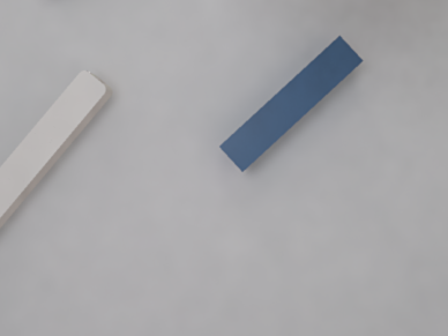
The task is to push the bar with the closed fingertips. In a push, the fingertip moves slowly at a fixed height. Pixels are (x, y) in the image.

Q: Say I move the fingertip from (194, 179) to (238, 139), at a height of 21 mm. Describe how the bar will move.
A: It slides along with almost no turn.
